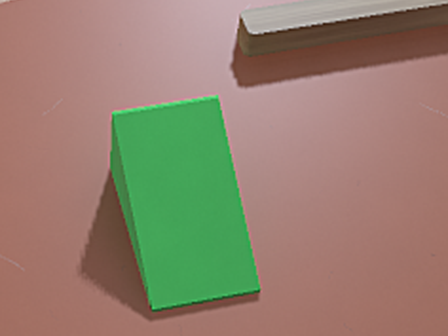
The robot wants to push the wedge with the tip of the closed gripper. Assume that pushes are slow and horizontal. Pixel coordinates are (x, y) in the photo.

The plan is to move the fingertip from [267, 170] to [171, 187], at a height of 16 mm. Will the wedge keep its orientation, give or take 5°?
Yes.
